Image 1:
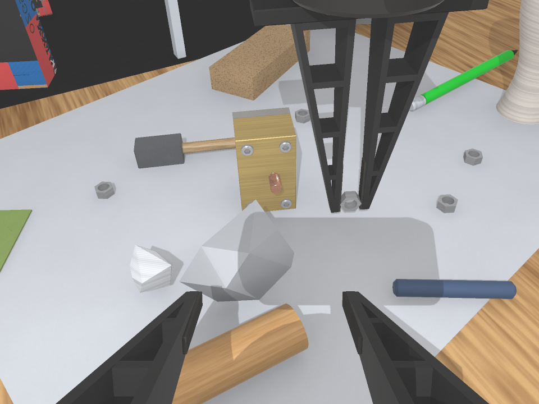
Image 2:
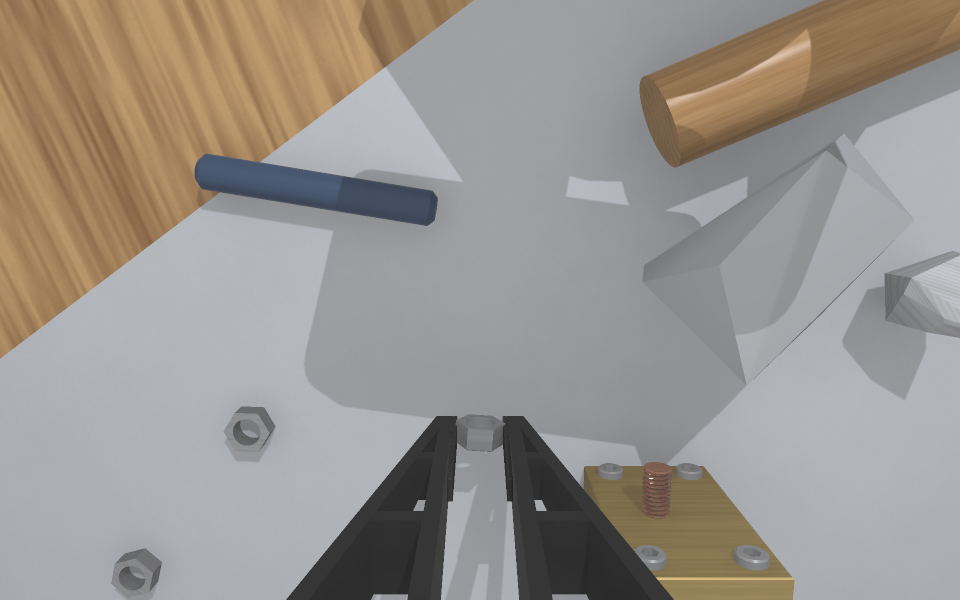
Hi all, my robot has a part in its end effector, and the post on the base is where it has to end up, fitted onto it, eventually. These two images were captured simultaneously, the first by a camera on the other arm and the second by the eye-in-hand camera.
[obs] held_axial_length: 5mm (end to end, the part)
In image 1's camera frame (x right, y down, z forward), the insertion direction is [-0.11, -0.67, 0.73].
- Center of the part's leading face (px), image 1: (349, 197)
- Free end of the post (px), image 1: (276, 189)
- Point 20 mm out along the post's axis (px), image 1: (281, 216)
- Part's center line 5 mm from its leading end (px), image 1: (350, 204)
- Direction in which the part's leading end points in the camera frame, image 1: [-0.04, -0.69, 0.73]
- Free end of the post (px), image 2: (657, 467)
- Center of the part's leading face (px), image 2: (479, 443)
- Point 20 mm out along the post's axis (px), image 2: (662, 375)
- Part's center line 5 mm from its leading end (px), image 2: (480, 422)
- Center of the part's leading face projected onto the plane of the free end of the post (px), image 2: (479, 450)
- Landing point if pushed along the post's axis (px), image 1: (348, 195)
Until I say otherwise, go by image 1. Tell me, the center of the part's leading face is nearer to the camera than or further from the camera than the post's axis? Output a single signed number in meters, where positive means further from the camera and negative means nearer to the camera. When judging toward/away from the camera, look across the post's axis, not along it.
0.0172
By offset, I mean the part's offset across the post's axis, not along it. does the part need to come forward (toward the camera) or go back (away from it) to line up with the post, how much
forward, 17.2 mm
